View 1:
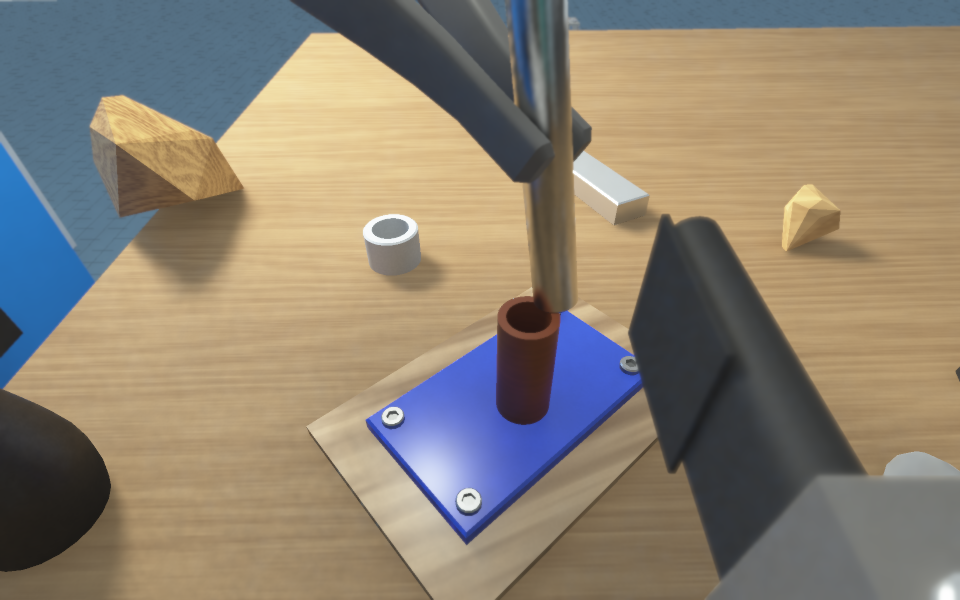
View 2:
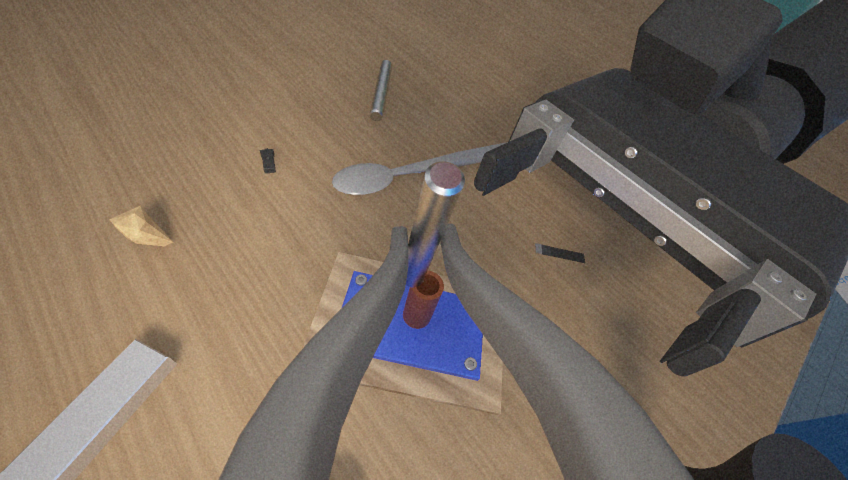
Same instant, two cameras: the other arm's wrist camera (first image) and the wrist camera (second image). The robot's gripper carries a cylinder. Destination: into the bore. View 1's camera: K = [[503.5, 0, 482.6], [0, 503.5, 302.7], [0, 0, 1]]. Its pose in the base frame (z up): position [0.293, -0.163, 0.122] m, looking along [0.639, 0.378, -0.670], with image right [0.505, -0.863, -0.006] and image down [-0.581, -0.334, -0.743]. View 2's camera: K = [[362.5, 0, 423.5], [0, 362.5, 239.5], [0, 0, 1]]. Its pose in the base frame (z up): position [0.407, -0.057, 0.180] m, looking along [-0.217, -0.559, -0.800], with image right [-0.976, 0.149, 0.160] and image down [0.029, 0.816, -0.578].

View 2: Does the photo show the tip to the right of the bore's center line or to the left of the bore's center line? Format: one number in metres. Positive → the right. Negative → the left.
-0.007
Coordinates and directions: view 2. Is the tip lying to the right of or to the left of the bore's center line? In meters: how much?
Left, 0.007 m
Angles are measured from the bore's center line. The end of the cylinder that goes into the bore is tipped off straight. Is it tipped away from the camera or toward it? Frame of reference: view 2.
away
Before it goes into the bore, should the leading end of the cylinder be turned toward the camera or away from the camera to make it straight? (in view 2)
toward
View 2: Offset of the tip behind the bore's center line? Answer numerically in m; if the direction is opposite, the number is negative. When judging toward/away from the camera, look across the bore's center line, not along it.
+0.001
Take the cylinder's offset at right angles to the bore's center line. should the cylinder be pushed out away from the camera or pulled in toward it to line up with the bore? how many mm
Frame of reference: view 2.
pulled in toward the camera, 1 mm
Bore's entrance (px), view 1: [528, 316]
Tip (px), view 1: [555, 303]
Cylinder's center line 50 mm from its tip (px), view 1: [541, 77]
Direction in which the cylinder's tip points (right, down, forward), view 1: [0.13, 0.82, 0.56]
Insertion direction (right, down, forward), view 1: [0.01, 0.74, 0.67]
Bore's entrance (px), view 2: [427, 284]
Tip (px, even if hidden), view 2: [412, 276]
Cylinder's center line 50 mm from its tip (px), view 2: [429, 224]
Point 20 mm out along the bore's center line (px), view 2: [436, 260]
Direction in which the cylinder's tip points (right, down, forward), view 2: [-0.14, 0.42, 0.90]
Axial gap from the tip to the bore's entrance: 0.001 m
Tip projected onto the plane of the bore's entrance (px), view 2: [412, 277]
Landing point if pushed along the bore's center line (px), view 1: [555, 306]
